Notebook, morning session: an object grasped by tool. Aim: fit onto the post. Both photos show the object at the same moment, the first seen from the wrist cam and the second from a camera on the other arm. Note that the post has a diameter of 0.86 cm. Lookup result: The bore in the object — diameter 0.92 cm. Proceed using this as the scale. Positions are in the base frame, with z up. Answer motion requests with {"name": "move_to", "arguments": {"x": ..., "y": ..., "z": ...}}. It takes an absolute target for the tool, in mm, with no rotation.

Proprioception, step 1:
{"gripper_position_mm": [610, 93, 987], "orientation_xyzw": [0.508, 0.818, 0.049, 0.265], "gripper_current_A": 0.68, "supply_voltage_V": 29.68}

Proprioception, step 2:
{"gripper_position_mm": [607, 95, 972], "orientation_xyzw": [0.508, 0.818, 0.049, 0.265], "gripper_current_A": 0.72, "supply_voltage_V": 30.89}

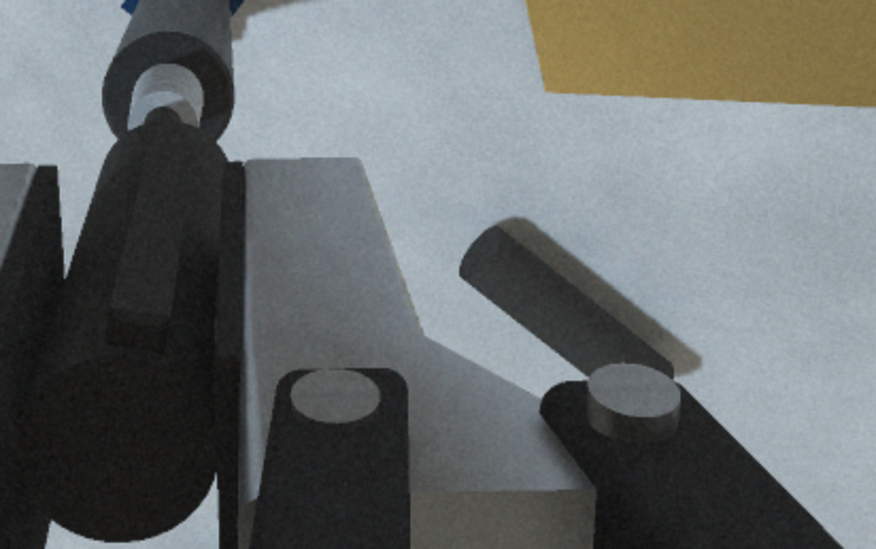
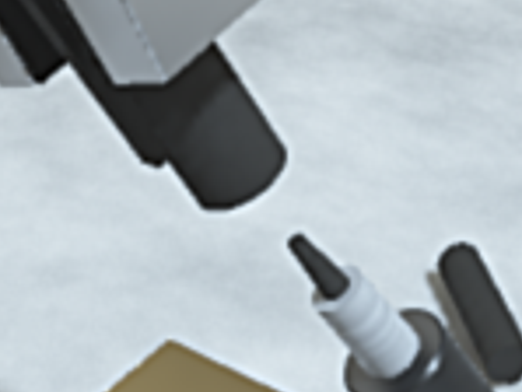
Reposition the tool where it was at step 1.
{"name": "move_to", "arguments": {"x": 610, "y": 93, "z": 987}}
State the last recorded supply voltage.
30.89 V
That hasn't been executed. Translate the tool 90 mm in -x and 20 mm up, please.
{"name": "move_to", "arguments": {"x": 517, "y": 95, "z": 992}}
